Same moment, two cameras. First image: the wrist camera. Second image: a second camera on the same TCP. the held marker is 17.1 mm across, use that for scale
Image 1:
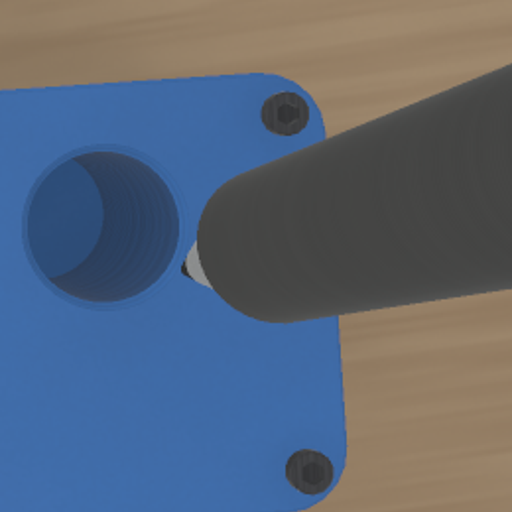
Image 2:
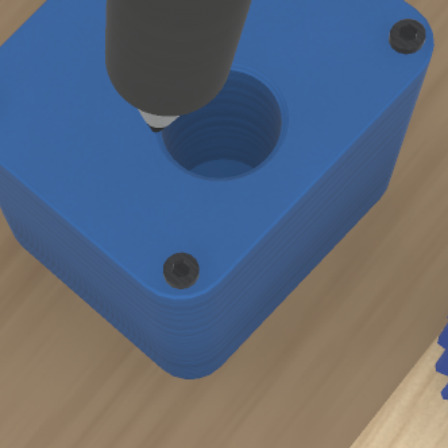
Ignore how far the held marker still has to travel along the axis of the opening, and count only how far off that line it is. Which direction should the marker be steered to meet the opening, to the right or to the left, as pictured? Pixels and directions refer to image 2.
It should be steered to the right.
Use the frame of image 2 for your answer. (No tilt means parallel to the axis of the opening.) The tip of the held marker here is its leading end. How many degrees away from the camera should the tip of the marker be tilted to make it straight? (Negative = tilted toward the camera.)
-8.3°
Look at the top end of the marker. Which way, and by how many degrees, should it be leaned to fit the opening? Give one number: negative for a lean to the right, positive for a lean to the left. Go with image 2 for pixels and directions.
+6.5°
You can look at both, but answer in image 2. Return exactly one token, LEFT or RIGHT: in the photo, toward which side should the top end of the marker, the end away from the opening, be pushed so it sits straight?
LEFT
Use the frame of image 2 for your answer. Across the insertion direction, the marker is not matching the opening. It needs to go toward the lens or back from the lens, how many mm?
Back from the lens, 2 mm.
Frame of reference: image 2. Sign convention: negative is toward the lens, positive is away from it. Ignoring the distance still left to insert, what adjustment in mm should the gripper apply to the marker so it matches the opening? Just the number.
2
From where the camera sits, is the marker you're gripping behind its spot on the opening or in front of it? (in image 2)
In front
